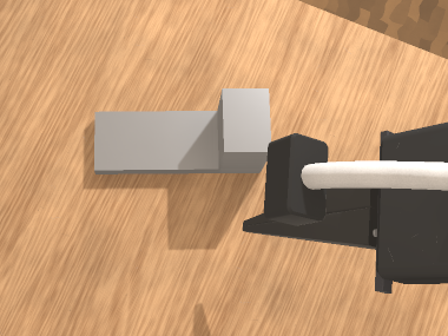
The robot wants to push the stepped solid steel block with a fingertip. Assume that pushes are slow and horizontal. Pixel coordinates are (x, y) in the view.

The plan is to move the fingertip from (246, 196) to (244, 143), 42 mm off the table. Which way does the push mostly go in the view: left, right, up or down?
up

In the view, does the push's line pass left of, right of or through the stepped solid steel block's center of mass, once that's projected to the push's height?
Right of it

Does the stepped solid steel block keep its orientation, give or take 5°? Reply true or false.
false
